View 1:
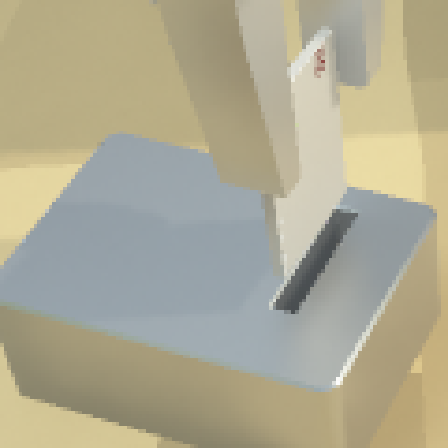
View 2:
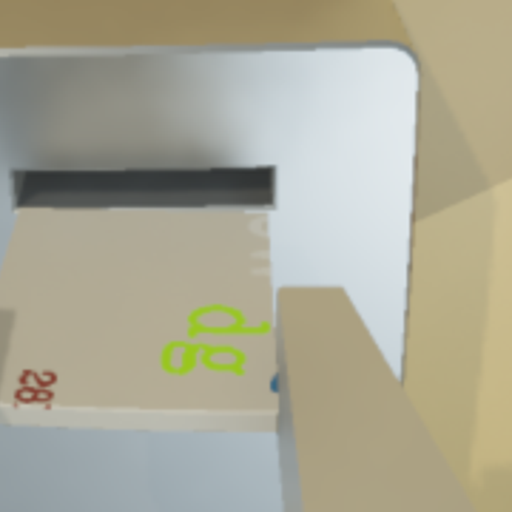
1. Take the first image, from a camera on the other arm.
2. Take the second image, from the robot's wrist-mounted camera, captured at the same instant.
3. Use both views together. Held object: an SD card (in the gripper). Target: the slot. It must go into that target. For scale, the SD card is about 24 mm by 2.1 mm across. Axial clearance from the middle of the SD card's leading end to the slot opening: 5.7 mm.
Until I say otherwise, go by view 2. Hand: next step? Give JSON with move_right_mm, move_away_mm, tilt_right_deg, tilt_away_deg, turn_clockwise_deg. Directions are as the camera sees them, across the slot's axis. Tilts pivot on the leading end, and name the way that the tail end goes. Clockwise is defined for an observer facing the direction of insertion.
{"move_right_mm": -0.2, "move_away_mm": -0.2, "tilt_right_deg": 1, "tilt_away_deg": 0, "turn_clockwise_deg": -1}
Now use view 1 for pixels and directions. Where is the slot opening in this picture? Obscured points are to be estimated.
[315, 257]
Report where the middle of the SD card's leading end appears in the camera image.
[311, 233]
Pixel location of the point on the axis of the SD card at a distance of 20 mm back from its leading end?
[300, 134]
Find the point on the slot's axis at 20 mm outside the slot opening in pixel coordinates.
[304, 164]
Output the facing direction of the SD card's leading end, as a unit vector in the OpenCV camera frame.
[0.03, 0.64, 0.76]
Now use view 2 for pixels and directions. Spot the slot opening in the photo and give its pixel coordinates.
[143, 190]
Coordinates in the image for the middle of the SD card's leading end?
[143, 219]
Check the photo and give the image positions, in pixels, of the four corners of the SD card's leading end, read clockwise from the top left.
[20, 206], [268, 211], [267, 230], [21, 224]
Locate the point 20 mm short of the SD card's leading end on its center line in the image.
[129, 333]
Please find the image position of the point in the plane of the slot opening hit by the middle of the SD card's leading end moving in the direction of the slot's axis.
[145, 192]
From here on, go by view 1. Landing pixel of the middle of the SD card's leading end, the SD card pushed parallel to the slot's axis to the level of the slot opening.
[314, 258]
